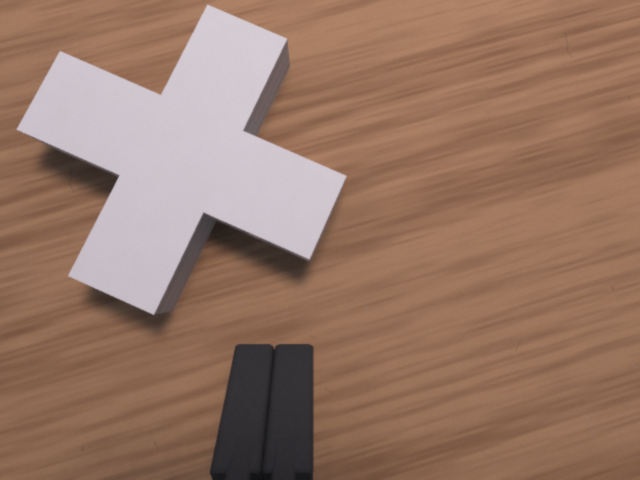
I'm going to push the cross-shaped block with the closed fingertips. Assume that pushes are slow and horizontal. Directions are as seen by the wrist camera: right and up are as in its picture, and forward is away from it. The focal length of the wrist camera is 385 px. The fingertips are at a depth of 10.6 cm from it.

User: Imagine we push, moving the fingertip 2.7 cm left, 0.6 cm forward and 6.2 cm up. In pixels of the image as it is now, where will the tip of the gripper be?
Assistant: (184, 141)

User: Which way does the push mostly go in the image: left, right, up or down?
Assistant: up

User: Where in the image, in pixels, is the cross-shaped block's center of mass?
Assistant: (189, 160)

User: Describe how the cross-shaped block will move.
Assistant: It slides along with almost no turn.

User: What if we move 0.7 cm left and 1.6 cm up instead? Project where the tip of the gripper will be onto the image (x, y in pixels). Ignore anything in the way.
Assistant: (251, 302)
